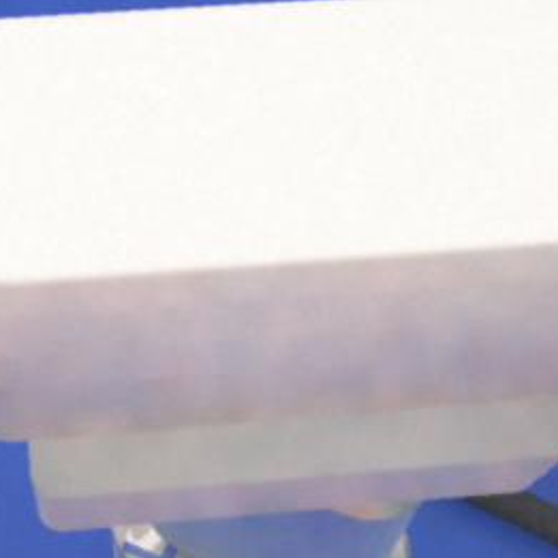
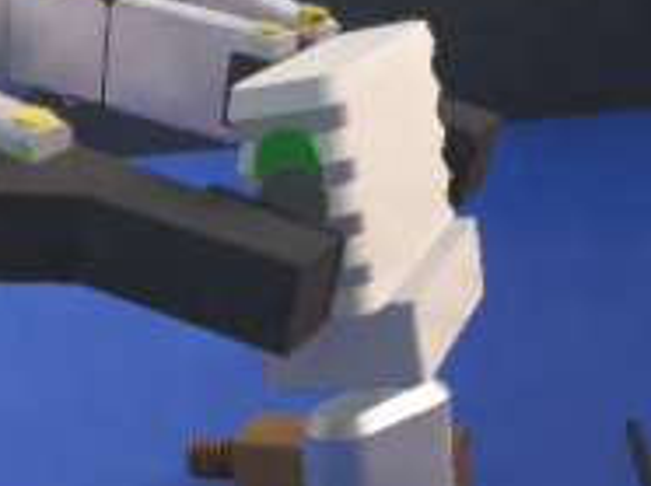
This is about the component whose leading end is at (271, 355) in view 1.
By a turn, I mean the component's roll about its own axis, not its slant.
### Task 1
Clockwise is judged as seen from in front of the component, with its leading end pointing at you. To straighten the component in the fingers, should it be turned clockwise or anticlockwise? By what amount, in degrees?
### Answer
Anticlockwise, 6°

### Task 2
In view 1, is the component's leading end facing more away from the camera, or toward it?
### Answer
Away

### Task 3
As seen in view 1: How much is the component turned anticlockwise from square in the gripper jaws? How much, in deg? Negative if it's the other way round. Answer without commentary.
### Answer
6

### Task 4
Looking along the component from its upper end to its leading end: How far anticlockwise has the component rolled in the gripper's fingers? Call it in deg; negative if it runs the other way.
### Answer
6
